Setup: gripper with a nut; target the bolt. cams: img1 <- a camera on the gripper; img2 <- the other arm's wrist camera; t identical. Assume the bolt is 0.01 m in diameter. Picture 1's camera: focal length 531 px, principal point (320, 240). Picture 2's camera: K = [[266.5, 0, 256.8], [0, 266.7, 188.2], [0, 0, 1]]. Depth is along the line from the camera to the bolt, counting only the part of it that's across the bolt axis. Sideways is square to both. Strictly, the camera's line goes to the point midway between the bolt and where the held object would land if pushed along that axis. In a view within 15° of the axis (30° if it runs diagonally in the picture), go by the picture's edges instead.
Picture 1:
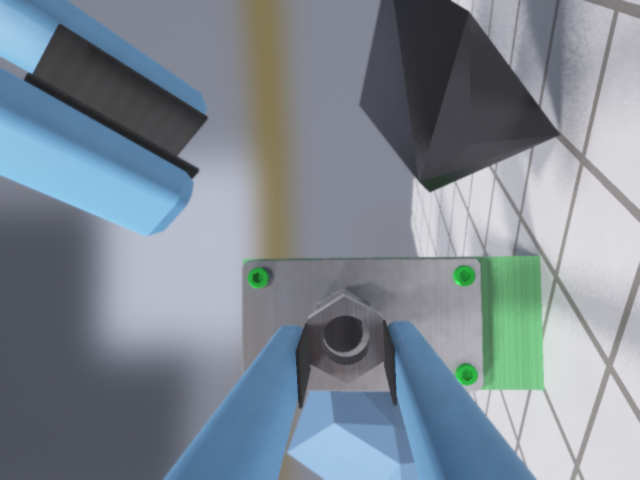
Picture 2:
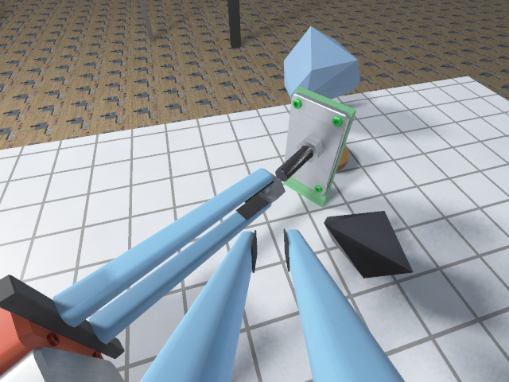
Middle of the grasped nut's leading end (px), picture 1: (345, 333)
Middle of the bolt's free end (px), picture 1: (342, 333)
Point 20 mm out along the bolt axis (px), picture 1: (341, 345)
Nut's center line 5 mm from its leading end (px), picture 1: (345, 337)
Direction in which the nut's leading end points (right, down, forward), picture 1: [0.05, 0.01, 1.00]
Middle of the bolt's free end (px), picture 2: (280, 175)
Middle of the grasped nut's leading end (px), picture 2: (274, 184)
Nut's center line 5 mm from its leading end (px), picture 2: (269, 188)
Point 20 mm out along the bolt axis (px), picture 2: (261, 193)
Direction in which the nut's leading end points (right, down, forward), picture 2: [0.67, -0.56, 0.48]
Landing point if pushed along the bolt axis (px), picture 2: (281, 177)
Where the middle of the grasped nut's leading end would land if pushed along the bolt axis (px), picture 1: (345, 329)
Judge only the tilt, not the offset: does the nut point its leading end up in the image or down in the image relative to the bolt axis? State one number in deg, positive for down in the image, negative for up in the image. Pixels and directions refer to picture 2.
2
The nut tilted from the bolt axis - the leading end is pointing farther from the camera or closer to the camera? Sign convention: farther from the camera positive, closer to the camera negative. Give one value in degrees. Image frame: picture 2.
-1
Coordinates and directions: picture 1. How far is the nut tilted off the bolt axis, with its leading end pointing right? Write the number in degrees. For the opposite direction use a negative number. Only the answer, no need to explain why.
0
